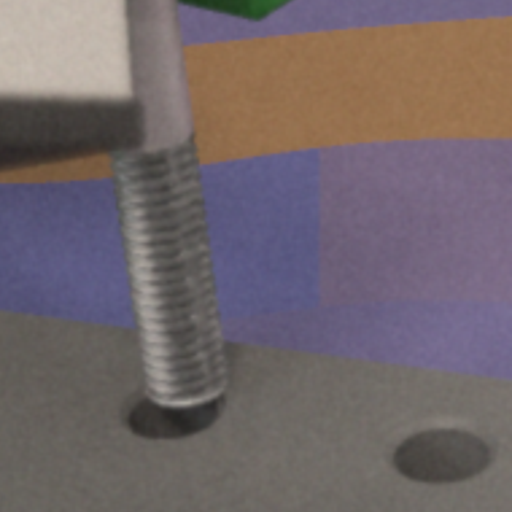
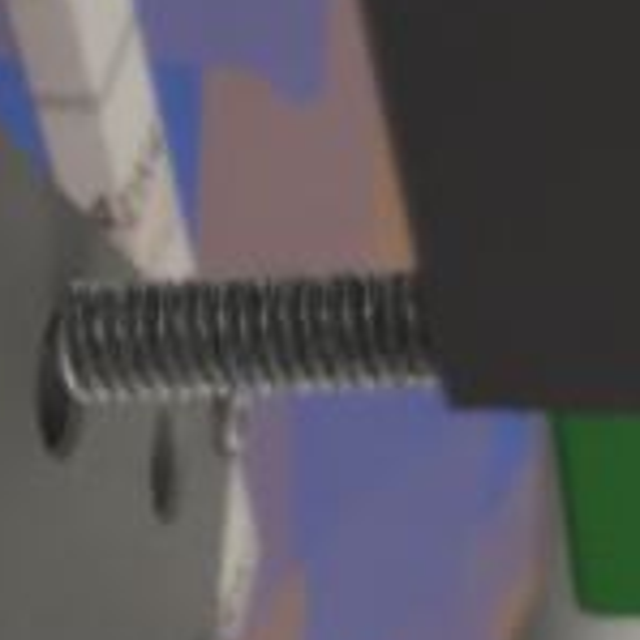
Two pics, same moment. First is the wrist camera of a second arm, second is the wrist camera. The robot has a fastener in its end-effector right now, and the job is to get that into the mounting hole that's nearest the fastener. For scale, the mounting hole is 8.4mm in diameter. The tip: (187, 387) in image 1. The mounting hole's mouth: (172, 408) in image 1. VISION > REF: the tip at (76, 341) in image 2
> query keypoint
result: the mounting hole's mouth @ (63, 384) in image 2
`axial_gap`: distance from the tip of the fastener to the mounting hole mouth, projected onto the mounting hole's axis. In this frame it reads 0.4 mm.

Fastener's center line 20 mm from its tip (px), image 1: (158, 192)
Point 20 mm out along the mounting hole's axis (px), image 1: (144, 219)
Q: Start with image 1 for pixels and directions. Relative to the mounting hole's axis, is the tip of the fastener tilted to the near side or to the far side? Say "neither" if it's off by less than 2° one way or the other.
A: Near side
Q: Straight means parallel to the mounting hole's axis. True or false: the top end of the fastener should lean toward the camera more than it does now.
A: True
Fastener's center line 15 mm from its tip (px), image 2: (310, 331)
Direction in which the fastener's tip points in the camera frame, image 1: [0.14, 0.88, 0.45]
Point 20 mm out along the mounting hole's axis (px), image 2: (379, 394)
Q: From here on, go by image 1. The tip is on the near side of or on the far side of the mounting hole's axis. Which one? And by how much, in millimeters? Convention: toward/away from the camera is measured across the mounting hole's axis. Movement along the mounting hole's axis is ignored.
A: 2 mm to the far side
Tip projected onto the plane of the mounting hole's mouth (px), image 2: (69, 341)
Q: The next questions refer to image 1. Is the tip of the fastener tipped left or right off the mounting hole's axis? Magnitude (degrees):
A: 0°
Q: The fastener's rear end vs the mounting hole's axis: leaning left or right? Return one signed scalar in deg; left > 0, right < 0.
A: 0
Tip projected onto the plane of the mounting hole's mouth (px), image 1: (187, 391)
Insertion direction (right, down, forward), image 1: [0.14, 0.85, 0.51]
